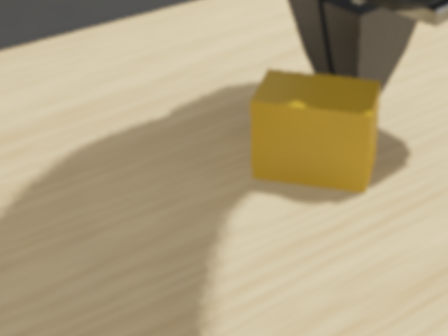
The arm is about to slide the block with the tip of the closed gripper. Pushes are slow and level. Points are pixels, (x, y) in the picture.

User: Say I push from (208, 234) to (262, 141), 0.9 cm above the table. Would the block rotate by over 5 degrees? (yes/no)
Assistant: yes
